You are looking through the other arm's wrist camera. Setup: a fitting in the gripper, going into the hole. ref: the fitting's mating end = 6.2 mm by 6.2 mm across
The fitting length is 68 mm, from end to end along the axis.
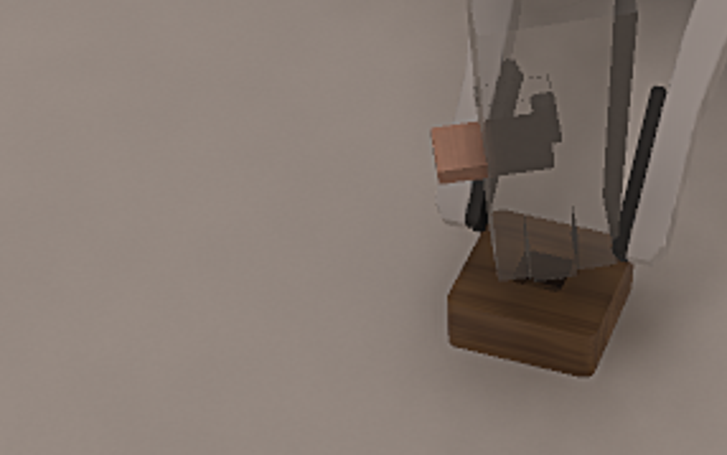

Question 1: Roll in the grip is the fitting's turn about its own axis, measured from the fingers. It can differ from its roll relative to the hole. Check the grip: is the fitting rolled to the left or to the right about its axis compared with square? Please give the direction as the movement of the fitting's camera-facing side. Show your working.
Across its tip, its midline runs from (530, 263) to (572, 257)
Square in the fingers, that would run from (530, 254) to (571, 265)
So it's rolled about 26° to the right
=> Right
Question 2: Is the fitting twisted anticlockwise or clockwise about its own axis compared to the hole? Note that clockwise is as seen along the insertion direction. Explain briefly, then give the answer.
Across its tip, its midline runs from (530, 263) to (572, 257)
Matched to the hole, that would run from (530, 254) to (571, 266)
So it's rolled about 27° anticlockwise
=> Anticlockwise
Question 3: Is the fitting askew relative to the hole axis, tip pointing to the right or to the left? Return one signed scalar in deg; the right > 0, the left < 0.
+2
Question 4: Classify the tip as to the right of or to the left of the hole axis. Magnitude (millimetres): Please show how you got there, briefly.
Tip at (551, 260), hole at (542, 270)
Gap along the axis ≈ 2.3 mm
Pushed straight in, it lands at (550, 274)
Its miss has a component of 7.9 px to the right
Scale that way ≈ 7.66 px/mm
Offset = 7.9 / 7.66 = 1.0 mm
=> Right, 1.0 mm
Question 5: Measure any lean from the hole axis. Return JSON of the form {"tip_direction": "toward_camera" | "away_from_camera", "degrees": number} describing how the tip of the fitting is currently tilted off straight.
{"tip_direction": "away_from_camera", "degrees": 19}
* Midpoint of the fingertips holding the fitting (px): (546, 242)
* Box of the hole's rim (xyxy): [509, 249, 575, 292]
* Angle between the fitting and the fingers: 71 deg
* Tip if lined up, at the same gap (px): (543, 256)
